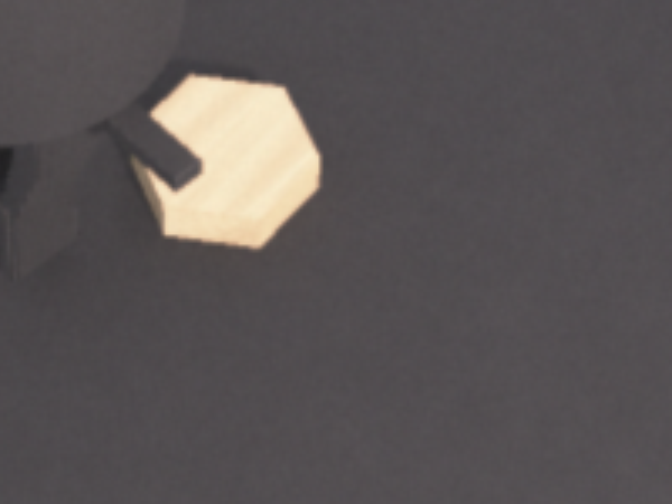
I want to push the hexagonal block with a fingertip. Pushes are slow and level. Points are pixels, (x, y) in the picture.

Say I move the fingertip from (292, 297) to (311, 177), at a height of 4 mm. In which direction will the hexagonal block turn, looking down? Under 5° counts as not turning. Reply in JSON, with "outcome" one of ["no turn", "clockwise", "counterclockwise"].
{"outcome": "counterclockwise"}
